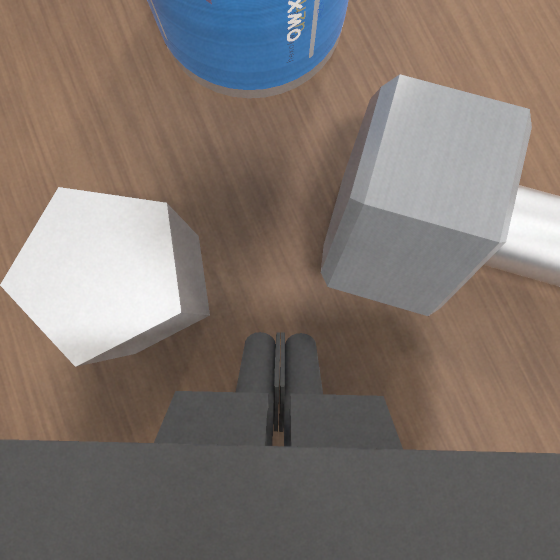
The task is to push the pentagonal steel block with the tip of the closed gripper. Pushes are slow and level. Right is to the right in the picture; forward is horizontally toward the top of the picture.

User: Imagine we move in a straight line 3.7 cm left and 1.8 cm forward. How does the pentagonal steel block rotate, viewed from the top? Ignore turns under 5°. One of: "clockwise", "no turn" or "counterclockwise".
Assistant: no turn

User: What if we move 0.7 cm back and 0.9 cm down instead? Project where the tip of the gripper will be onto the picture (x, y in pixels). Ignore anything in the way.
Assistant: (280, 370)

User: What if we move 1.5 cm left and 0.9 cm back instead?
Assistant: (233, 380)
